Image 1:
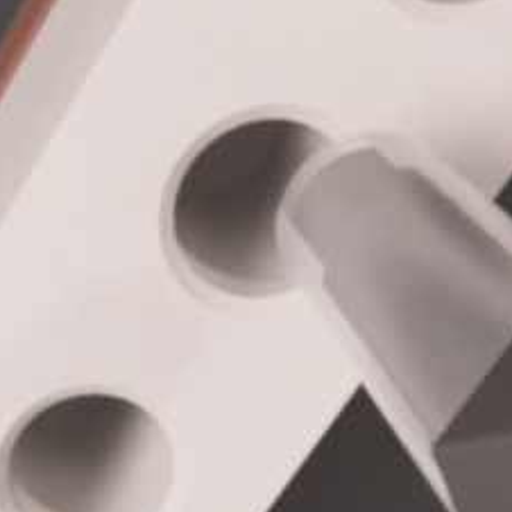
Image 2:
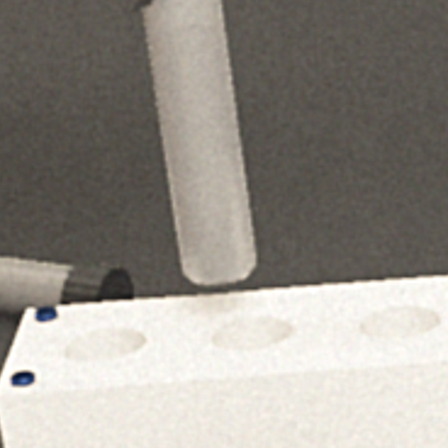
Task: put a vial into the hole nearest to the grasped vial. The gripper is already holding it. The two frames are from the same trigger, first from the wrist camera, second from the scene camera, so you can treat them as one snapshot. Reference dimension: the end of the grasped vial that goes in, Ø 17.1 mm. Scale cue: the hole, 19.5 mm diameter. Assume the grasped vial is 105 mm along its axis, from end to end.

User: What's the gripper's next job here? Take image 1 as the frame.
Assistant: Move the vial 6.3 mm left and 3.4 mm down in the image. Then slide it straight in.
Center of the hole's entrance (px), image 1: [267, 214]
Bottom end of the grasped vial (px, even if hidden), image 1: [362, 217]
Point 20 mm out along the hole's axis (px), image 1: [306, 269]
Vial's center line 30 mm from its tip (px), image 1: [449, 314]
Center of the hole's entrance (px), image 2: [251, 327]
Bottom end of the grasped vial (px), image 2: [220, 270]
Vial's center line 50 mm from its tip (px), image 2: [191, 69]
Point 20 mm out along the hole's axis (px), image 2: [241, 251]
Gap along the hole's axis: 13.7 mm
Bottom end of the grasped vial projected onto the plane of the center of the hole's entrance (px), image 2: [227, 322]
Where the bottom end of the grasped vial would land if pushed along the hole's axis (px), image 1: [332, 182]
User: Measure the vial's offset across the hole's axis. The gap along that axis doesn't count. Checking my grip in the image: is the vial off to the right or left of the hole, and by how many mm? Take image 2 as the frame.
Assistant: Left, 5.4 mm
